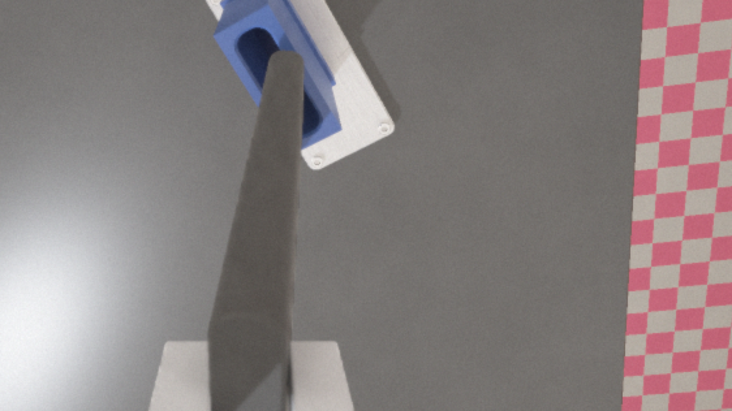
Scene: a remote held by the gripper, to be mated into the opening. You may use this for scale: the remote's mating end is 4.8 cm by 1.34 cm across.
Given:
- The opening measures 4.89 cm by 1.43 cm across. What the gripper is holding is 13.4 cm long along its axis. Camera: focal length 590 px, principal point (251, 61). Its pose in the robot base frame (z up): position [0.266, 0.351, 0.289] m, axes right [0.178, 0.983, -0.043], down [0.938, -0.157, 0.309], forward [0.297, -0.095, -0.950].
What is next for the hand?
Tilt the remote's tail end 3.7 degrees right, pivoting on its tip. Turn it 30.7 degrees counterclockwise, as seen from its tail end. Shift the remote 2.3 mm left and 8.8 mm toward the camera. Then slide it straight in.
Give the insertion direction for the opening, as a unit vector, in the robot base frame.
[0.00, 0.00, -1.00]
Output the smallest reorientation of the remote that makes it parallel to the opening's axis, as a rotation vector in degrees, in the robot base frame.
[-4, -1, 0]
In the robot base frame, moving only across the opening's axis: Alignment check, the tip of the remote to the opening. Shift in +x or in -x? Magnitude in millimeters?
-x, 9.1 mm
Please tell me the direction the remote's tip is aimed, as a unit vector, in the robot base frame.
[-0.02, 0.07, -1.00]
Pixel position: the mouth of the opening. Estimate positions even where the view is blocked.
(279, 83)
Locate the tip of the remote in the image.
(285, 107)
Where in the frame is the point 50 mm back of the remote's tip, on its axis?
(277, 174)
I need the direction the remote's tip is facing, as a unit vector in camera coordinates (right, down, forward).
[0.11, -0.34, 0.93]
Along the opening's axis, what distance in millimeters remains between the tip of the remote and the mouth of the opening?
3.2 mm
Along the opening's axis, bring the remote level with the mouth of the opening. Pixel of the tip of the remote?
(285, 104)
